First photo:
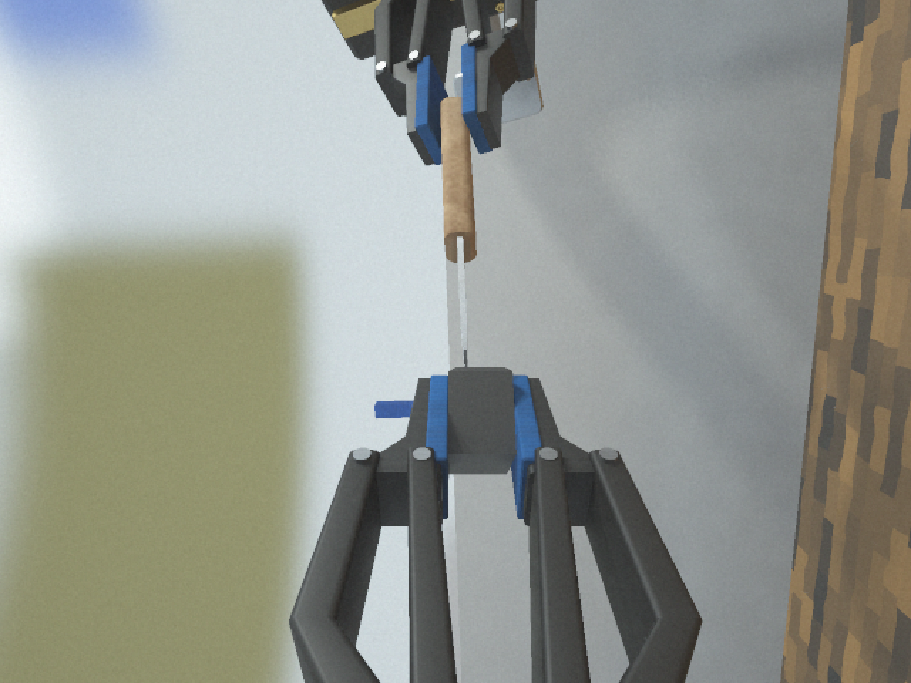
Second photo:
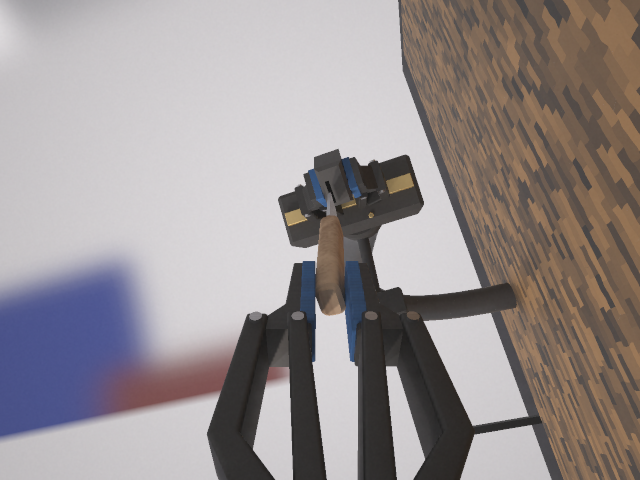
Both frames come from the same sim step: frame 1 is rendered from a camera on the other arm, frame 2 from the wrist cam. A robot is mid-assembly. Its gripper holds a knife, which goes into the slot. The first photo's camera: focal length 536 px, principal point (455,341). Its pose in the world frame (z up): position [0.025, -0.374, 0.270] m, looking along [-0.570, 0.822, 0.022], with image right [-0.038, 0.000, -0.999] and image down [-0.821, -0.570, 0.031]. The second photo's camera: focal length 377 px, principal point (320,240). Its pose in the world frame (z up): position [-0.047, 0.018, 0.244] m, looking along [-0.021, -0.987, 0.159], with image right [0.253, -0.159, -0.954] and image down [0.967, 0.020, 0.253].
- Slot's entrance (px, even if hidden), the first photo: (466,378)
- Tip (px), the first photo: (465,359)
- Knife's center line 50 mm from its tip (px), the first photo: (459,233)
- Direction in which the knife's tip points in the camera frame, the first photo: [0.03, 0.88, -0.47]
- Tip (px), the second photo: (332,201)
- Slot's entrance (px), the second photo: (330,192)
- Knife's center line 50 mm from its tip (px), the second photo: (331,233)
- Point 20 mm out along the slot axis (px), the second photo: (331,204)
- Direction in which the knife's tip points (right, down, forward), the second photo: [0.04, -0.47, 0.88]
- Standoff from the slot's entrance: 4.7 mm
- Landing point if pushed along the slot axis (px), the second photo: (332,198)
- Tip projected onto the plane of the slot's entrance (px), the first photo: (465,373)
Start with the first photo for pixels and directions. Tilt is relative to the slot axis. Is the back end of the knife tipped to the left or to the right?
left
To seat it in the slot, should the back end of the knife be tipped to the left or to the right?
right
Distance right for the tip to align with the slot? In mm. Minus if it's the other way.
0.2
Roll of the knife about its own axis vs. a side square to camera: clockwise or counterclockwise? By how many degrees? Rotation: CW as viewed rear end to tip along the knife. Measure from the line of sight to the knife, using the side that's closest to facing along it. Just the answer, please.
Clockwise, 1°
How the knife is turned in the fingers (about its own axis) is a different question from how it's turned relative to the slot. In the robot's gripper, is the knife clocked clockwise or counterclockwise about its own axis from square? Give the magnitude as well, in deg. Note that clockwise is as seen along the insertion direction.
Counterclockwise, 17°
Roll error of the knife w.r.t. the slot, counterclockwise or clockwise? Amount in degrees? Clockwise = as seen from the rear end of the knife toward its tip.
Clockwise, 3°
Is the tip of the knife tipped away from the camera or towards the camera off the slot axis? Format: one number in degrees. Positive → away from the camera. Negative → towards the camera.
-4
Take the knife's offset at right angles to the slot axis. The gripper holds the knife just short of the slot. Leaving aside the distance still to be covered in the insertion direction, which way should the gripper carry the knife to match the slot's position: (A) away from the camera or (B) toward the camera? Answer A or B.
A
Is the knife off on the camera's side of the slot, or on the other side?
the camera's side
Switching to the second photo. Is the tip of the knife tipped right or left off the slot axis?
Right
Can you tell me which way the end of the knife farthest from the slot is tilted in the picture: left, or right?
Left
